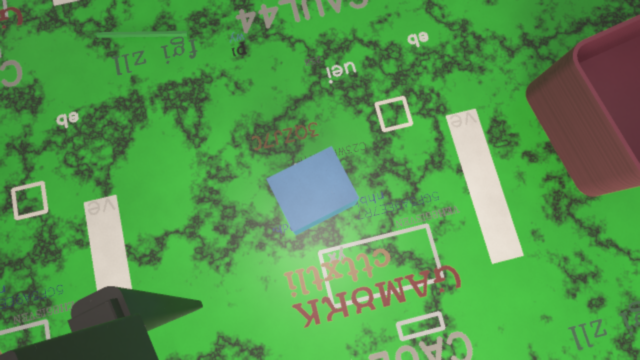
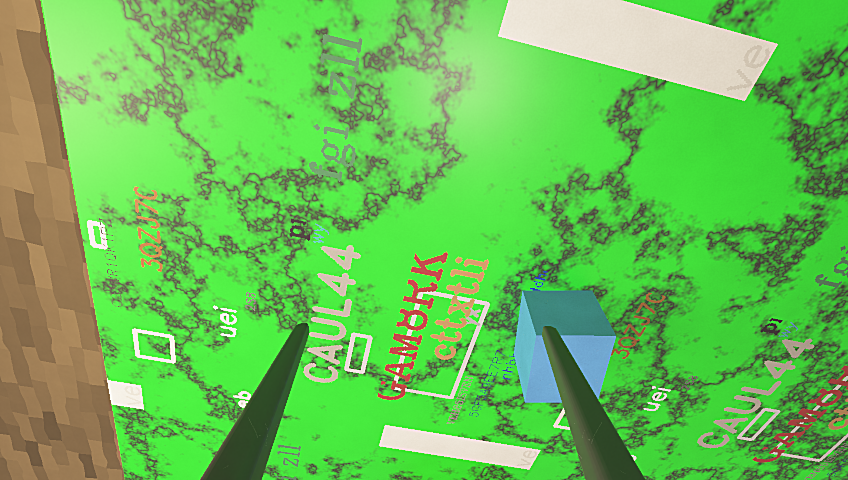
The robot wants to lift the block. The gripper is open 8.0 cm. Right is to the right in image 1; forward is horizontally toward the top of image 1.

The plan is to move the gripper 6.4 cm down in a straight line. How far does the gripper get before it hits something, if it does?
All the way
